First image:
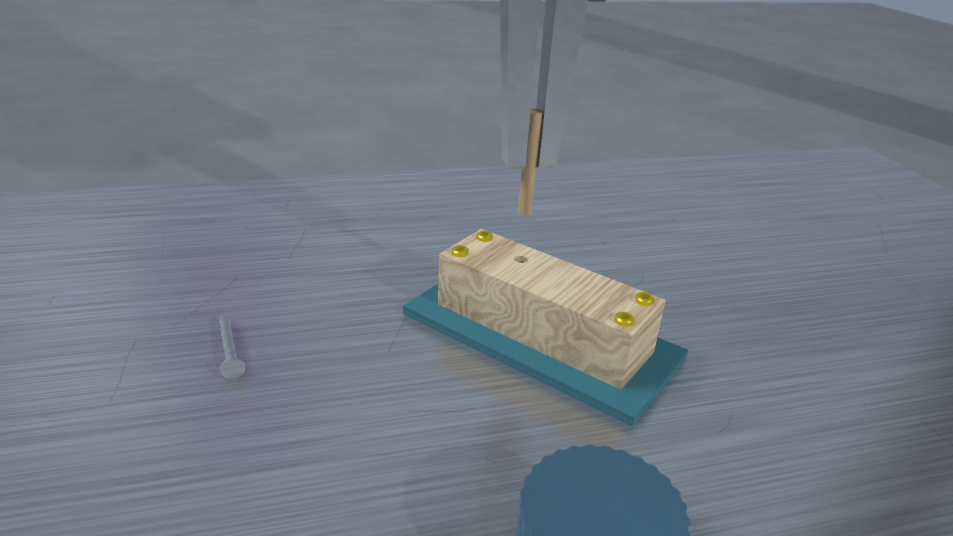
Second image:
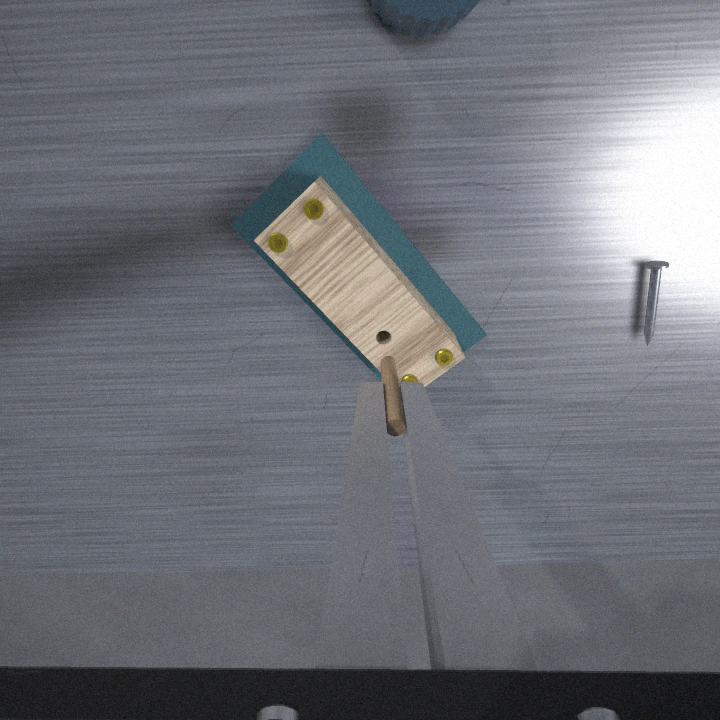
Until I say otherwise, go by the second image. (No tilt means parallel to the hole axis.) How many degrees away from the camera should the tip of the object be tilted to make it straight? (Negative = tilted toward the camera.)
-2°
